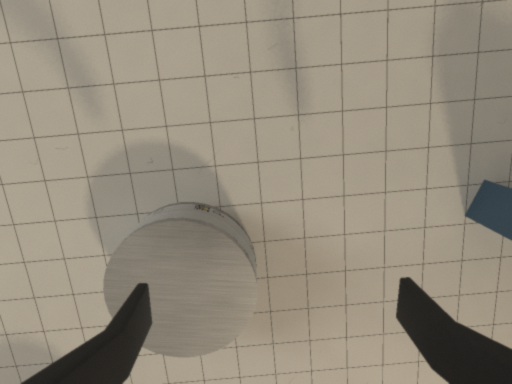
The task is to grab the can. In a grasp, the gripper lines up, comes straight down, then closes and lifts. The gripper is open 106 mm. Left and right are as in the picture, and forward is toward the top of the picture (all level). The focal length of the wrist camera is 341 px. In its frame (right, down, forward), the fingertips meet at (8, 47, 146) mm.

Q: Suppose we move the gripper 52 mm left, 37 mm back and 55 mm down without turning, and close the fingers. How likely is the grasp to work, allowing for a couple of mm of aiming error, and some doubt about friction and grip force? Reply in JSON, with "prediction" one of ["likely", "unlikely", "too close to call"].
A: {"prediction": "likely"}

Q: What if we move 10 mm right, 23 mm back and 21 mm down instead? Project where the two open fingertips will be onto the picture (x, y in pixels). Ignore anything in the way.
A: (185, 320) and (395, 315)

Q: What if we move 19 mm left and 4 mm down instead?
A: (110, 298) and (351, 293)
